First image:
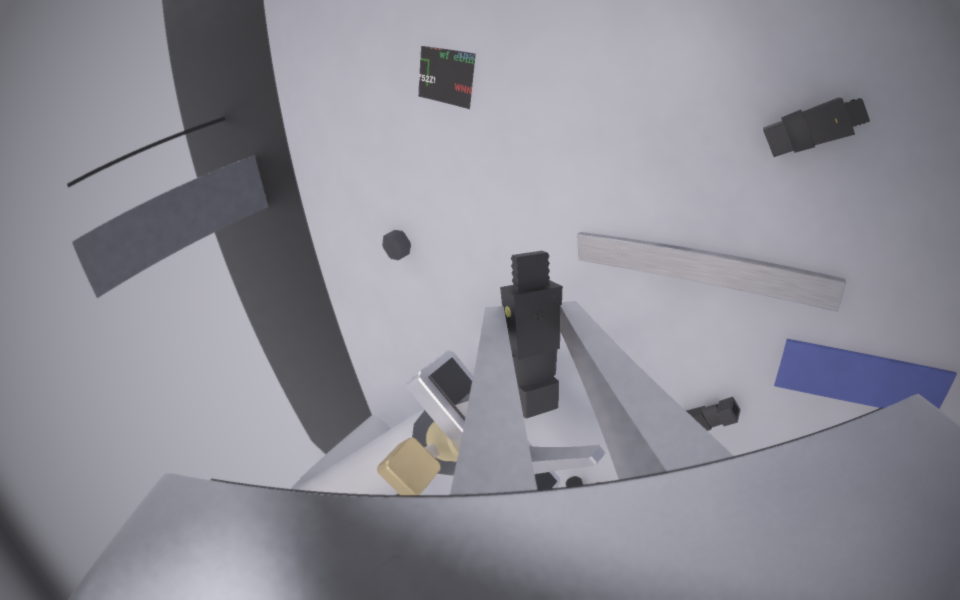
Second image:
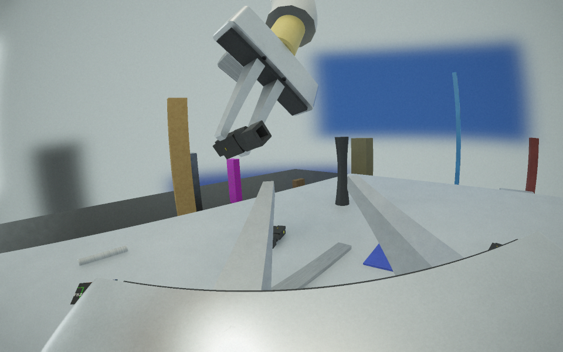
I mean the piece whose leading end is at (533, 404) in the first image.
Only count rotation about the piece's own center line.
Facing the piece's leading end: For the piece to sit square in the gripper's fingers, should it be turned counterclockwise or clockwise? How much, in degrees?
counterclockwise, 21°

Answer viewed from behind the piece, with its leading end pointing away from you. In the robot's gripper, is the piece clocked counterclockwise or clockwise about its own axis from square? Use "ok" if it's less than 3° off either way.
counterclockwise

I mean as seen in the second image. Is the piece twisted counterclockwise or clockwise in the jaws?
clockwise
